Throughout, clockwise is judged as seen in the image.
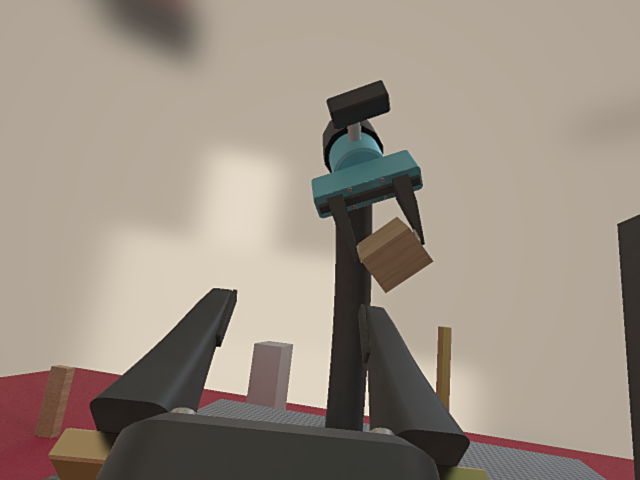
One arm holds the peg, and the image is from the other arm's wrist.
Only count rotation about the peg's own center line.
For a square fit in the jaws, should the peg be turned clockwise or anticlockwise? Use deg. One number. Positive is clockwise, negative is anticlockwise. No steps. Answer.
+20

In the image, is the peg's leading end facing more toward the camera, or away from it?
toward

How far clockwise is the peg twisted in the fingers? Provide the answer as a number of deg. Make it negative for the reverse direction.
-20
